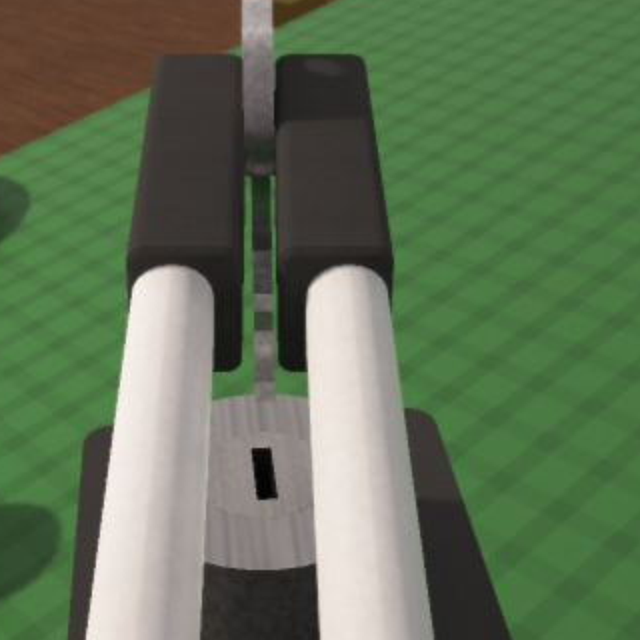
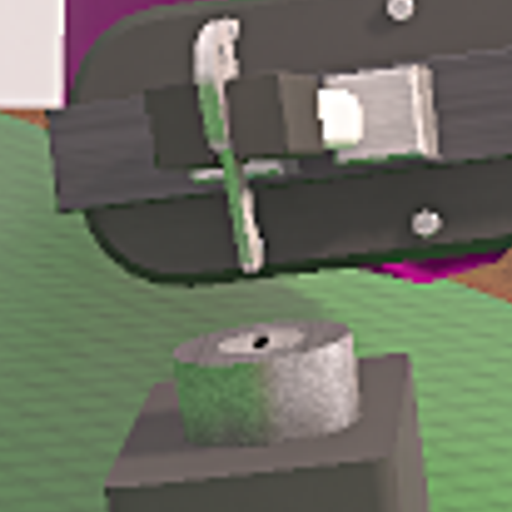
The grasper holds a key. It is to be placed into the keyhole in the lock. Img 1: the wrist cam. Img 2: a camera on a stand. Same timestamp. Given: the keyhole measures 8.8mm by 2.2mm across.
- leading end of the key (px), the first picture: (265, 397)
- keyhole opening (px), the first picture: (264, 473)
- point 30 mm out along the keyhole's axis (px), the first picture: (260, 219)
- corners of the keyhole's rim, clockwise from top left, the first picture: (250, 448), (271, 447), (278, 499), (256, 500)
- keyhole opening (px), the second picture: (261, 341)
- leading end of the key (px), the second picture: (253, 268)
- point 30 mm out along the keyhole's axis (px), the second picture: (235, 162)
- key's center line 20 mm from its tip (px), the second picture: (232, 157)
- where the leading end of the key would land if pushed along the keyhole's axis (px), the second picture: (263, 337)
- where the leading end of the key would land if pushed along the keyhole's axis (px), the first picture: (266, 494)
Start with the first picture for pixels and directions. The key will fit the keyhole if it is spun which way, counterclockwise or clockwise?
counterclockwise
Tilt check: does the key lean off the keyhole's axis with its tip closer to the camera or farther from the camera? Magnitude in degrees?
14 degrees closer
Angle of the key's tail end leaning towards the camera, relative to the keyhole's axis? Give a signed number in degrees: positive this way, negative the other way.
-14
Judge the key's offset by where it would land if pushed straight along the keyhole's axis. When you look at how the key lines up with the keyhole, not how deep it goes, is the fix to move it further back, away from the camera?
Yes
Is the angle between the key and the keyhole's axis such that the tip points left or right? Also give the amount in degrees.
0 degrees
